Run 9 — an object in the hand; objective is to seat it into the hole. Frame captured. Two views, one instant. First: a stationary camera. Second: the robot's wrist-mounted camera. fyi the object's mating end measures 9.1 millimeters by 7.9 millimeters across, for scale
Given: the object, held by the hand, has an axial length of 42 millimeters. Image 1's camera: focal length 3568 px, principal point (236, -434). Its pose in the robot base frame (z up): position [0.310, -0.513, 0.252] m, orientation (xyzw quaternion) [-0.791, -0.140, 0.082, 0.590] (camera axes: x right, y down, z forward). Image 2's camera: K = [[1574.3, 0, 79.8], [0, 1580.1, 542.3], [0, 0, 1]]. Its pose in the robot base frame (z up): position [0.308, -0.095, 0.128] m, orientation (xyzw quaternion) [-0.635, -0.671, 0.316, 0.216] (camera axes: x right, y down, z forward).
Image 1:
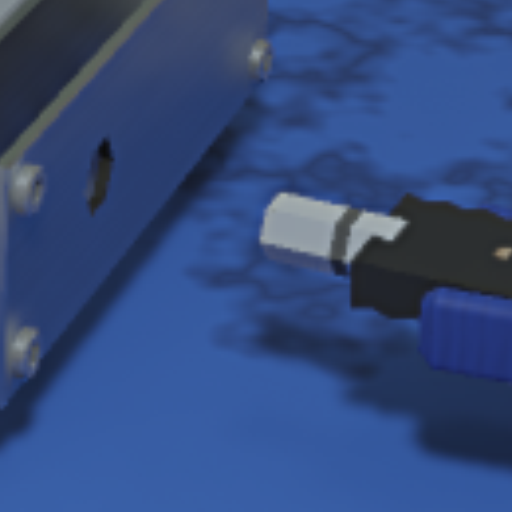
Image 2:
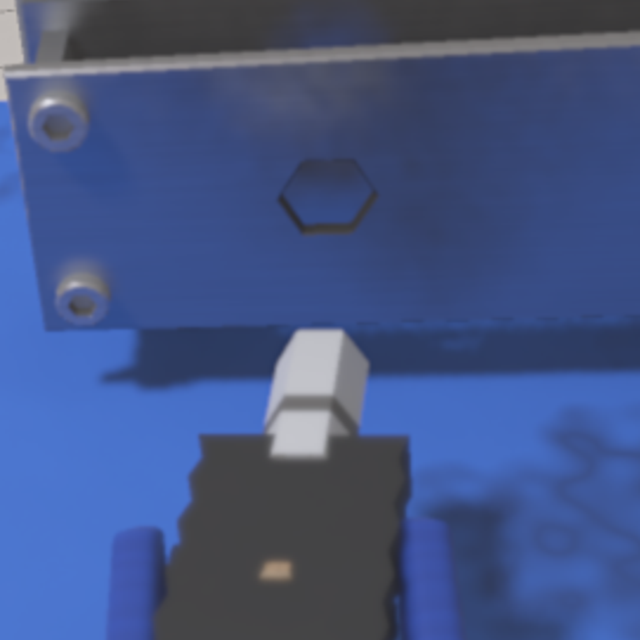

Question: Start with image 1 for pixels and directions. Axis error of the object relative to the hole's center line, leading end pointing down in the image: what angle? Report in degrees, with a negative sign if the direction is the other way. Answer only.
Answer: -2
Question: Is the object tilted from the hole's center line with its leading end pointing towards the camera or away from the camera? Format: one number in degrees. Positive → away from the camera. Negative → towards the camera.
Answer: 6
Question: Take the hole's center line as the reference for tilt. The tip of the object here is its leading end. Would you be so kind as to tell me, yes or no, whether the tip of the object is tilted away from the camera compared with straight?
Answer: Yes
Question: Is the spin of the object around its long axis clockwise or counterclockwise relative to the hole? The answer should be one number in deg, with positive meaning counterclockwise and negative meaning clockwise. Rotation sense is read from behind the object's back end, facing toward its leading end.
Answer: 4
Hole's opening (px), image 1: (99, 175)
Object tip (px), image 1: (273, 225)
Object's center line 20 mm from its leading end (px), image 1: (409, 256)
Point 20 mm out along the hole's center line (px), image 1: (236, 201)
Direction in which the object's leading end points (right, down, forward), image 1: [-0.91, -0.13, 0.40]
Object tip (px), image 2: (323, 361)
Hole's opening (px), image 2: (327, 197)
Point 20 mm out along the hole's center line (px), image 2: (329, 309)
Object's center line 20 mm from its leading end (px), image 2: (299, 496)
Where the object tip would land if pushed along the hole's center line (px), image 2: (321, 214)
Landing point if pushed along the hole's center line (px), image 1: (97, 192)
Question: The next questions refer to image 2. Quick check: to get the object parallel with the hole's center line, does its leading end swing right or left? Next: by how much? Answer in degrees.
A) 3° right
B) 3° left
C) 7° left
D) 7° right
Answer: C
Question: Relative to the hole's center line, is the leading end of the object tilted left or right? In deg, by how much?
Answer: 7° right
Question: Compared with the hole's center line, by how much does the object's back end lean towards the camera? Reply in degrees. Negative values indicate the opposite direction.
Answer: 1
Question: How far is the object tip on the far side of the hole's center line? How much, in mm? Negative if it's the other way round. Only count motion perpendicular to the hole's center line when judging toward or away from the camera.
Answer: 2.2
